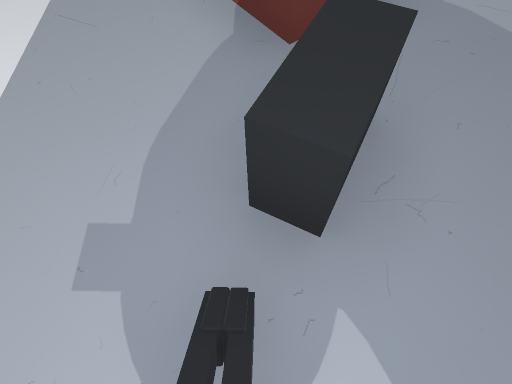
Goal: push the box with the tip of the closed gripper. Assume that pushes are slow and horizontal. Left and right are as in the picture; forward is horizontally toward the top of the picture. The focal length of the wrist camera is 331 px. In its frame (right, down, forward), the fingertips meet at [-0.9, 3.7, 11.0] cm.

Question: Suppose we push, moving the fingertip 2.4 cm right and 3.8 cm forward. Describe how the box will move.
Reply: It slides along with almost no turn.

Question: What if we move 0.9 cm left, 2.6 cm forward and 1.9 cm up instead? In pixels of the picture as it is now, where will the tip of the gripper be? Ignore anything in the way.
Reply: [199, 207]
